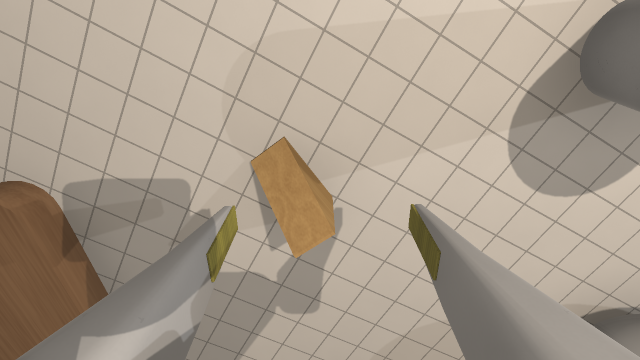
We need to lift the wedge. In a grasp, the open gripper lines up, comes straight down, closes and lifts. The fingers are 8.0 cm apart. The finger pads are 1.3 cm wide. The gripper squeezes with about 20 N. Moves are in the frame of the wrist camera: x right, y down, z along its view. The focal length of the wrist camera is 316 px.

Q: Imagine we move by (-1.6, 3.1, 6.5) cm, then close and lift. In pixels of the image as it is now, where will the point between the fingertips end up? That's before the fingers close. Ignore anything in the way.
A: (298, 252)

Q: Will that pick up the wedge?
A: No.
